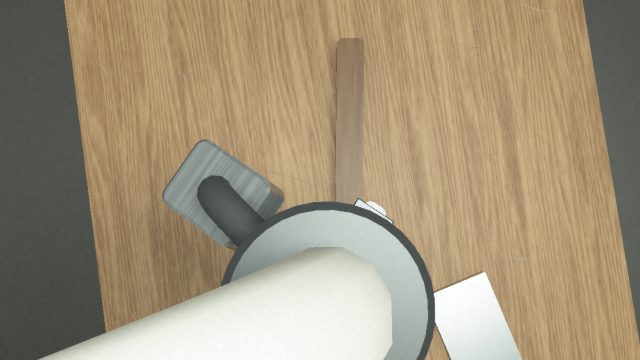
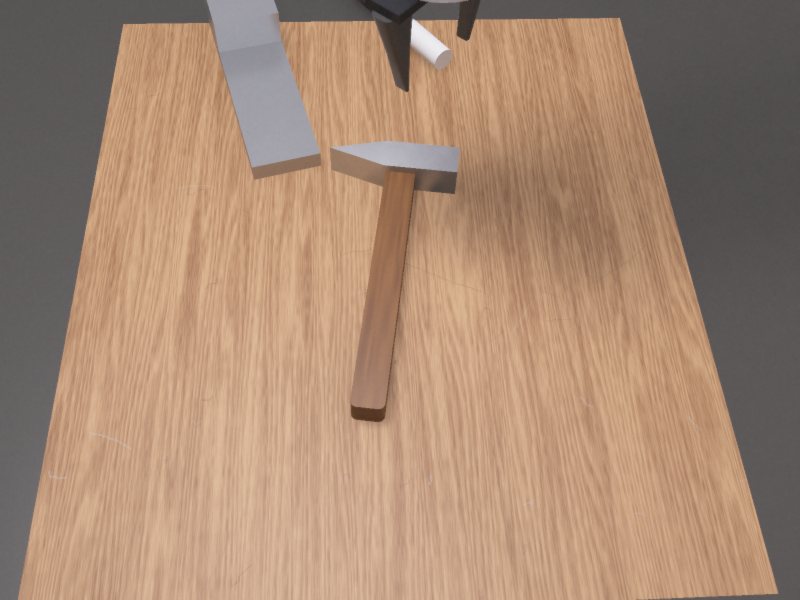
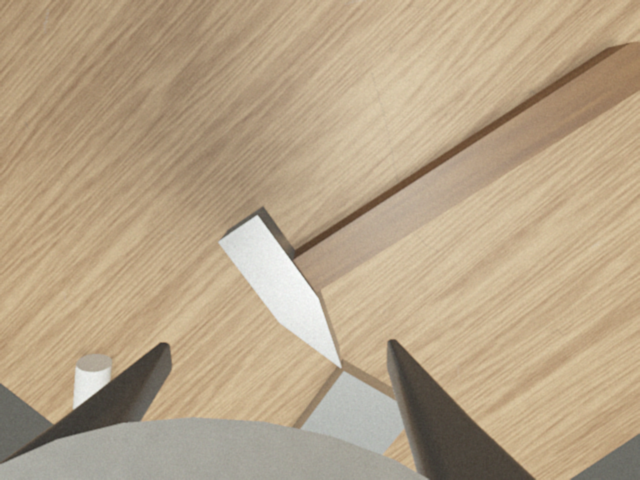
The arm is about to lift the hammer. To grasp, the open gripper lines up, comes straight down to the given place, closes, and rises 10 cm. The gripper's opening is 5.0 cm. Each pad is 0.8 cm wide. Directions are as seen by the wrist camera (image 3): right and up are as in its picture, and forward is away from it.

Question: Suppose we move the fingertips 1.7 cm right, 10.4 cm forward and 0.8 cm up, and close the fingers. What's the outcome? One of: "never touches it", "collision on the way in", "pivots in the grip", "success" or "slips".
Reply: collision on the way in

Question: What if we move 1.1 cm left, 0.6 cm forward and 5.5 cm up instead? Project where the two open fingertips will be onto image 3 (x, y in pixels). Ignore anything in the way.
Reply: (133, 124) and (336, 121)

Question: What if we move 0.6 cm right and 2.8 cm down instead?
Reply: (197, 476) and (412, 474)

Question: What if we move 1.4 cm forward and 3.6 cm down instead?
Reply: (188, 478) and (378, 476)

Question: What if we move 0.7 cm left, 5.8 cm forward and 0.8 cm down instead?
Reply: (204, 335) and (342, 333)
